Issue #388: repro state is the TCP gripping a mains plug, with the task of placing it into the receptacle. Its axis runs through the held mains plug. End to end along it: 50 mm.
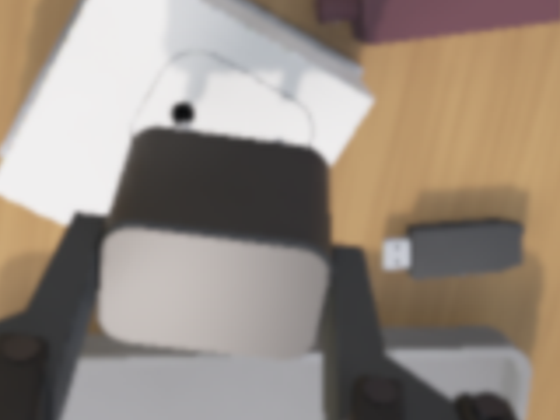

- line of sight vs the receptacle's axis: 19 degrees
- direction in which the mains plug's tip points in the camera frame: [0.03, -0.57, 0.82]
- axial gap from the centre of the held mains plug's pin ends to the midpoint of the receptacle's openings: 6 mm
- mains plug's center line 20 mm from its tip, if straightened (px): (238, 173)
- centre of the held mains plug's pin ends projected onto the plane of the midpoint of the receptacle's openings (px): (230, 128)
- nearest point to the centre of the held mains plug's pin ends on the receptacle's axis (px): (223, 144)
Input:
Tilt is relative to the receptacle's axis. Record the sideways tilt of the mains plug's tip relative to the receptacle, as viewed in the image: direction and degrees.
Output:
Right, 9°
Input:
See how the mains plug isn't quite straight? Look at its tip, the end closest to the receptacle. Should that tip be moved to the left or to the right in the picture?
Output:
Left
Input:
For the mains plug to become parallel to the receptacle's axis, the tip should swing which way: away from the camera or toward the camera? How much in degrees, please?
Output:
away, 11 degrees
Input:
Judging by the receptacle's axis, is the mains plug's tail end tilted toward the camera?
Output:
no
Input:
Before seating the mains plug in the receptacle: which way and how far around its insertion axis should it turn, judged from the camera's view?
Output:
clockwise 24°
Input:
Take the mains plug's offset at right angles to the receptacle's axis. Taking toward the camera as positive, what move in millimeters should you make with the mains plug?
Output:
-1 mm
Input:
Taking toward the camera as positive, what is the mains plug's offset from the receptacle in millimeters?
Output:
1 mm
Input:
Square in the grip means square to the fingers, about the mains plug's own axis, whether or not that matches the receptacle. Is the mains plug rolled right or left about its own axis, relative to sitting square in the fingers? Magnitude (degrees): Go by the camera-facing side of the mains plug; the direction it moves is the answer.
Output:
0 degrees
